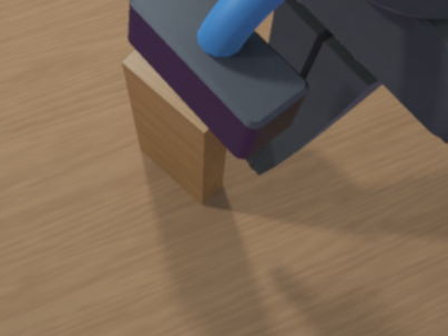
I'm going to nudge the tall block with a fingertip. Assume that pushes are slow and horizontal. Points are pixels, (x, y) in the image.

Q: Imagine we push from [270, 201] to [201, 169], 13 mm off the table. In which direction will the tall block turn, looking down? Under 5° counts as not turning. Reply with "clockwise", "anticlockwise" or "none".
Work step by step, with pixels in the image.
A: In the image, it goes mostly left.
The center of mass is at [178, 130]. Projected to the push's height, it's at [180, 159].
The push's line passes through the center of mass.
Pushing left, through the center of mass, slides it with almost no turn.
Answer: none
